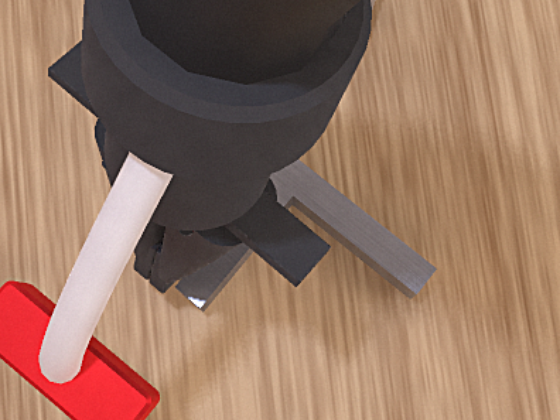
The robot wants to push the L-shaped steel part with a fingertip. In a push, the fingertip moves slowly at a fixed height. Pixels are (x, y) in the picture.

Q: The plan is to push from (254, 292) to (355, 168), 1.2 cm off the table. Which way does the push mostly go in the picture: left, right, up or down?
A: up

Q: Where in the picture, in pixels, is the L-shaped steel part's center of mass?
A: (300, 233)

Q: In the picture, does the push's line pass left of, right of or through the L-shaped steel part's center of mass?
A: Through it

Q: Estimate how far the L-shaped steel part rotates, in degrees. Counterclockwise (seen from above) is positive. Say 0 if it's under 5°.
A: 0
